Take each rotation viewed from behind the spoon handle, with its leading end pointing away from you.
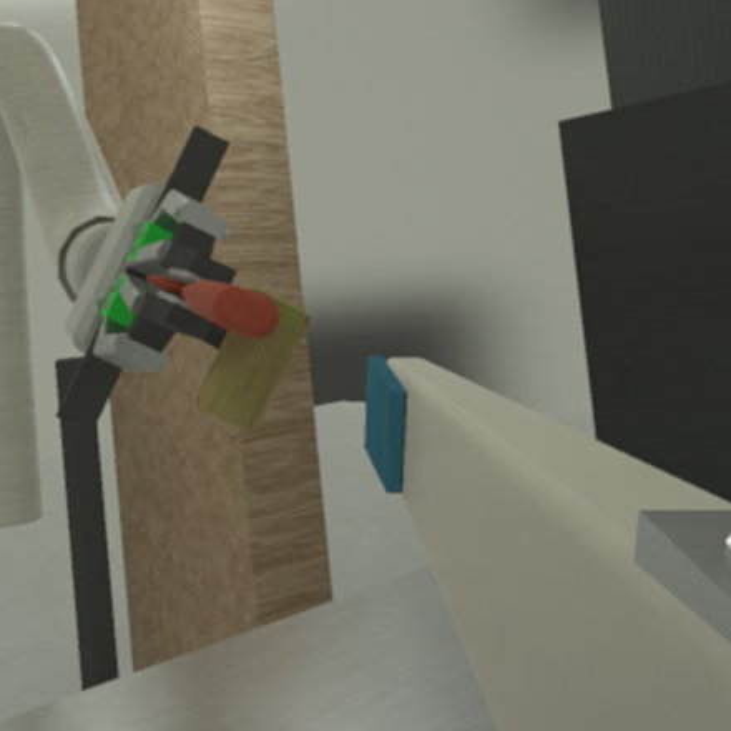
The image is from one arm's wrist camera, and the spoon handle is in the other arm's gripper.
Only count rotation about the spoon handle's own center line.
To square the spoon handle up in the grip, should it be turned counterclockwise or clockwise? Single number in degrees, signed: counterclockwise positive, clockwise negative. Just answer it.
6
